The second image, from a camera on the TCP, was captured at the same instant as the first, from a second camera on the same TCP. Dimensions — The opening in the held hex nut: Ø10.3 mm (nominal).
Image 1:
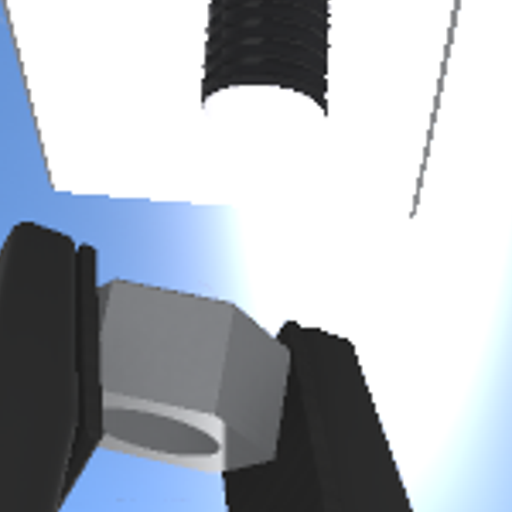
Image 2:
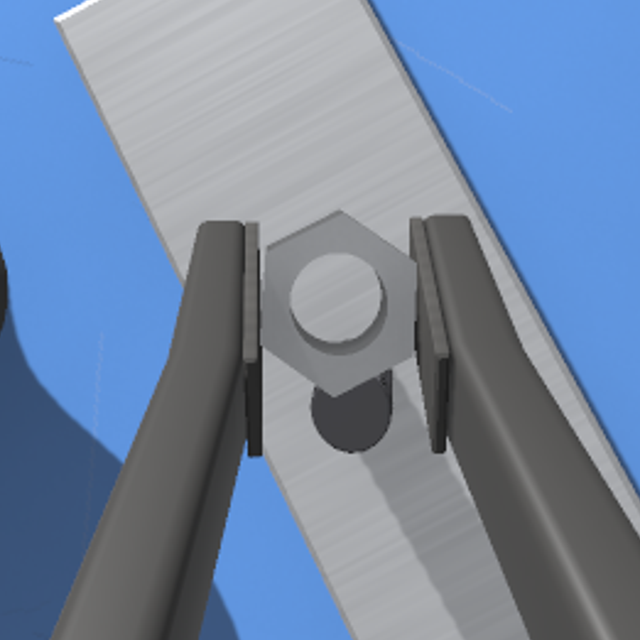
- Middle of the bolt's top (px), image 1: [263, 112]
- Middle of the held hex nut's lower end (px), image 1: [175, 324]
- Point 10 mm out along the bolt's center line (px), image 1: [254, 239]
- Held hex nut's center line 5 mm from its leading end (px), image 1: [162, 387]
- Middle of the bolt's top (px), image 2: [351, 410]
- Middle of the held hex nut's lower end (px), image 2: [335, 294]
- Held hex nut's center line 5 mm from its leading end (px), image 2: [337, 299]
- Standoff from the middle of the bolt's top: 12 mm
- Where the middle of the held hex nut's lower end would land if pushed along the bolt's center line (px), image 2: [340, 278]
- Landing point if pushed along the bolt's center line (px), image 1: [188, 181]
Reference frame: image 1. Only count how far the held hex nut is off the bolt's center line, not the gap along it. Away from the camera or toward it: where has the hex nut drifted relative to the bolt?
Away from it
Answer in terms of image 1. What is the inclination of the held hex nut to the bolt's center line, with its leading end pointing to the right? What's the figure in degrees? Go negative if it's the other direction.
6
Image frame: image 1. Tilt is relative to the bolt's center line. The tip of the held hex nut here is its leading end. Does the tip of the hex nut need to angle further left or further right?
Further left
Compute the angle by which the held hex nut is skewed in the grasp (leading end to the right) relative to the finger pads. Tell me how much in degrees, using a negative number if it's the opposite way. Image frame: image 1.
0
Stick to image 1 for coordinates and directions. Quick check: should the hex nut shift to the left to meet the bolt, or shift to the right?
It should shift to the right.
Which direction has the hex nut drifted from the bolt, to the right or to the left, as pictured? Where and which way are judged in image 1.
It has drifted to the left.
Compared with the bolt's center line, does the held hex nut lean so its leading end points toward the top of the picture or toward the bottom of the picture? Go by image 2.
Down
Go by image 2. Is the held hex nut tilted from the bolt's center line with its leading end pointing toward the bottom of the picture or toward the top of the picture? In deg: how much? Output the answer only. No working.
Down, 2°
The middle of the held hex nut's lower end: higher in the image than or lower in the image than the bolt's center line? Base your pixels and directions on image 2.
Higher
